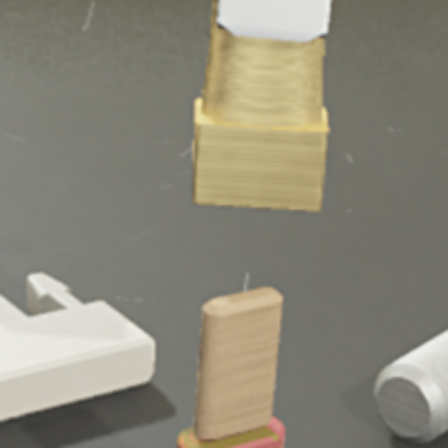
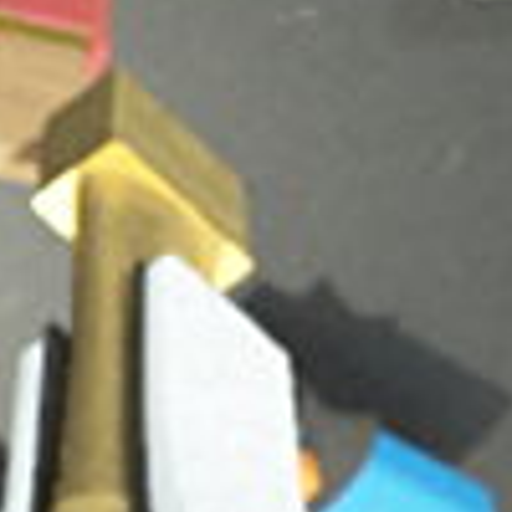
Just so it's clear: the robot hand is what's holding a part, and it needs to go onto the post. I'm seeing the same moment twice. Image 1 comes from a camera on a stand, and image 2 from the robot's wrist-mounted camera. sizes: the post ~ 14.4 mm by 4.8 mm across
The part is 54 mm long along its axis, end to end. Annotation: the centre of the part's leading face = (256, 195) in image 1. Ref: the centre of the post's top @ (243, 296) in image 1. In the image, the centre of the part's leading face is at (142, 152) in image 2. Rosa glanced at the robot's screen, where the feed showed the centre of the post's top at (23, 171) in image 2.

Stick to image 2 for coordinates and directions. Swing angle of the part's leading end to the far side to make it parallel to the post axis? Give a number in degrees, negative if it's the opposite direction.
-1.7
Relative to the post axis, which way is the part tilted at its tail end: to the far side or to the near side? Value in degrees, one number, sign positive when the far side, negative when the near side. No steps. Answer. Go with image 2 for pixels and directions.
-1.7
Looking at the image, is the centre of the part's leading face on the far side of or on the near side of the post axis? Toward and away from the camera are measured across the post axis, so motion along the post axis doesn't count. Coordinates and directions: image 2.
Near side
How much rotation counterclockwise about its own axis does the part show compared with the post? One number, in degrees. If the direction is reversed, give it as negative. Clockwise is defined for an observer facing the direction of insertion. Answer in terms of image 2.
-33.5
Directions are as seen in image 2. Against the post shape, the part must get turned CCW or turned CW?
CCW
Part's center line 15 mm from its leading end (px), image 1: (262, 109)
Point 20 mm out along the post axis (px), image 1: (253, 181)
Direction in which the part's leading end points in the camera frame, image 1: [-0.11, 0.87, 0.49]
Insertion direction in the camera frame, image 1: [-0.12, 0.85, 0.51]
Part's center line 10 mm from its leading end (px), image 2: (143, 210)
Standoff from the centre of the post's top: 10.0 mm
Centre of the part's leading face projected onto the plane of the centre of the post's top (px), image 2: (142, 98)
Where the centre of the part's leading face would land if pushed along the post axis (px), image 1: (251, 250)
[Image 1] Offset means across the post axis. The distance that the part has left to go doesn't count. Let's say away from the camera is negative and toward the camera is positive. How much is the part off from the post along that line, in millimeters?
-17.5 mm
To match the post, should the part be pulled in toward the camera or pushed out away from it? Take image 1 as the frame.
Pulled in
